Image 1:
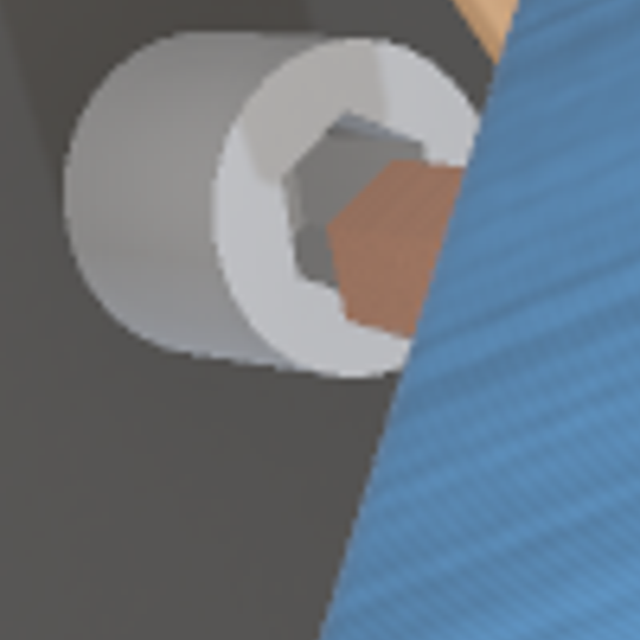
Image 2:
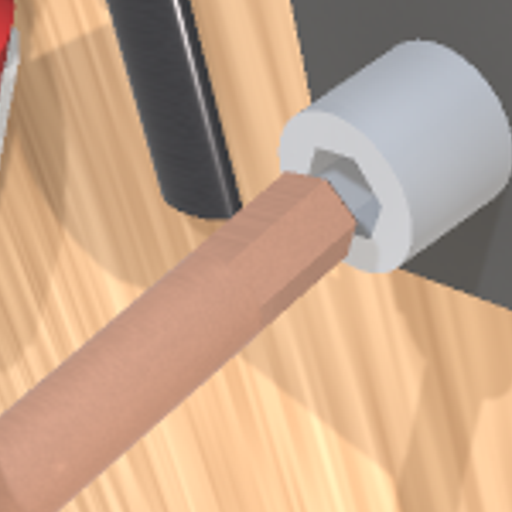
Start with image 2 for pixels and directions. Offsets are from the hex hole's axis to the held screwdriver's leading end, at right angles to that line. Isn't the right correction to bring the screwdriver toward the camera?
No

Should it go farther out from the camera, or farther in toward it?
Farther out from the camera, 1.4 mm.

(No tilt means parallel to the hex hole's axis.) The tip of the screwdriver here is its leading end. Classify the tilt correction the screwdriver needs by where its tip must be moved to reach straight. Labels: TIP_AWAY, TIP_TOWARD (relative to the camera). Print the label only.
TIP_TOWARD

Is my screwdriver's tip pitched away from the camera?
Yes.

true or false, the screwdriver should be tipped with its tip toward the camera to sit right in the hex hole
true

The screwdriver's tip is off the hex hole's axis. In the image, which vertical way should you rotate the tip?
Down
